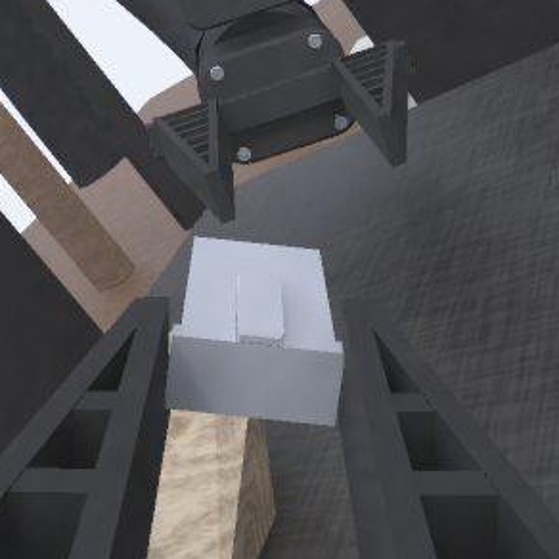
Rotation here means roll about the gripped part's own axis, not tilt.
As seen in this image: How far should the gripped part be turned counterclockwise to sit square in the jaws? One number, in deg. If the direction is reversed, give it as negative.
7
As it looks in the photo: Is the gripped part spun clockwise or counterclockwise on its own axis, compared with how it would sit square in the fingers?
clockwise
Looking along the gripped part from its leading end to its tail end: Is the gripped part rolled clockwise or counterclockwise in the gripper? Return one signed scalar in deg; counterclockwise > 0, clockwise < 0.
7
